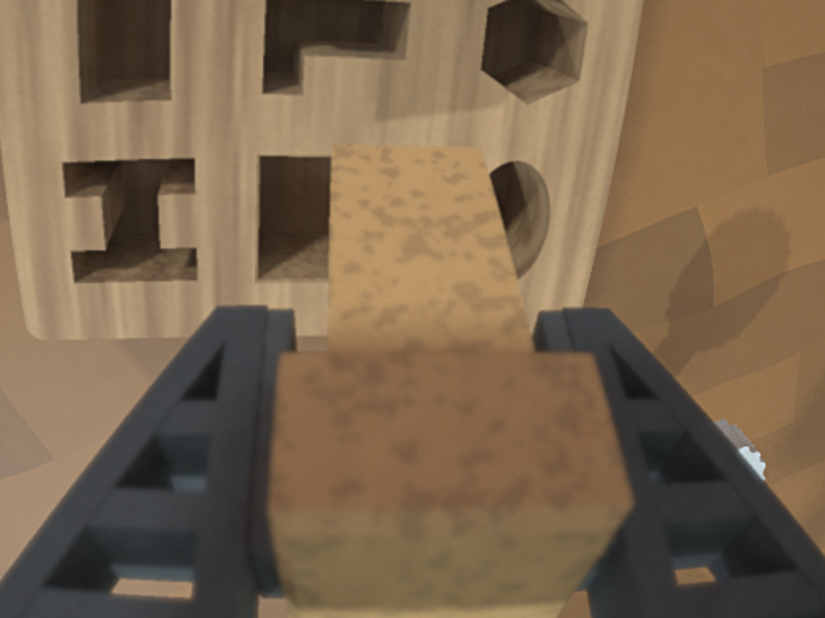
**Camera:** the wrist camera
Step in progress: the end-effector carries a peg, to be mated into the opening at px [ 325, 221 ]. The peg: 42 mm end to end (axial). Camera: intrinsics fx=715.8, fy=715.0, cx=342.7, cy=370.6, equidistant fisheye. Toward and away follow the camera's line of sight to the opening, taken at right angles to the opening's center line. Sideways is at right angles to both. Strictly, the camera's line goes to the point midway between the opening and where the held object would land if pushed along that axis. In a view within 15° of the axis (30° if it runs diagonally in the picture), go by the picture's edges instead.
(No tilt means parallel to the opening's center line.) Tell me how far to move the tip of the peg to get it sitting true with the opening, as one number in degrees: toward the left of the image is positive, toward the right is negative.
13°
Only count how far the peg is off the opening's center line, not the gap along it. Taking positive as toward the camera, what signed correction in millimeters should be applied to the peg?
-4.2 mm
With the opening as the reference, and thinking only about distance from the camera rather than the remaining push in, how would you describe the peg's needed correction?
Further from the camera
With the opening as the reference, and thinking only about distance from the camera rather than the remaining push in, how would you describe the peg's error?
Closer to the camera than the target
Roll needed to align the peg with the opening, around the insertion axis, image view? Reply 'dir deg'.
cw 5
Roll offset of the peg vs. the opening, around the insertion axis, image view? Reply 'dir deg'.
ccw 5
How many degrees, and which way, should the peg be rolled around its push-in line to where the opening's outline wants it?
5° clockwise.
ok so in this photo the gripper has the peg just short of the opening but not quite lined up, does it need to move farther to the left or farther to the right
farther to the left
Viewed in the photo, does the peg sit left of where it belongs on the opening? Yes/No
No
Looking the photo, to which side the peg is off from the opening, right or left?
Right
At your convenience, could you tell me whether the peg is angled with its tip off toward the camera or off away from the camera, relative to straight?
Toward
